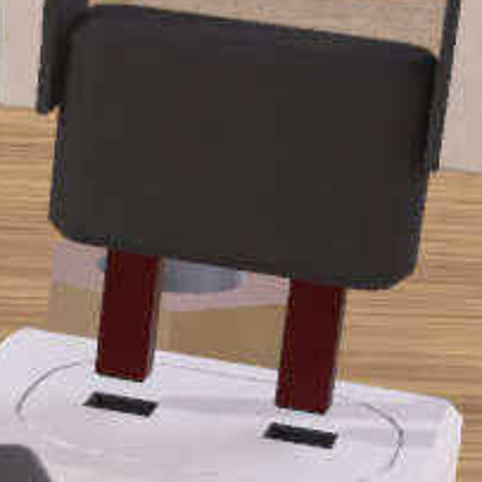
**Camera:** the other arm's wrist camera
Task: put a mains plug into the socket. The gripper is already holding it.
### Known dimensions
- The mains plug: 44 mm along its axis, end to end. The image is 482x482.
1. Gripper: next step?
It's lined up and straight, so push it straight in.

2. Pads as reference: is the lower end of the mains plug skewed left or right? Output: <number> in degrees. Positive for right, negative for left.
0

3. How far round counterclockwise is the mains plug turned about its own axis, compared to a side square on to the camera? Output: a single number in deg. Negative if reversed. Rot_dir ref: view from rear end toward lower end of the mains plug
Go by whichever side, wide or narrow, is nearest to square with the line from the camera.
-10
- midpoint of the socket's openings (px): (210, 419)
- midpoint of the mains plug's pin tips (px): (212, 391)
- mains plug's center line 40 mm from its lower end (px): (251, 63)
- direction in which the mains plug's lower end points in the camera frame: [-0.08, 0.94, 0.32]
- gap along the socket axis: 3.5 mm
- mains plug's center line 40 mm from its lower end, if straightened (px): (250, 63)
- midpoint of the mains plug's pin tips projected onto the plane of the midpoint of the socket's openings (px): (208, 419)
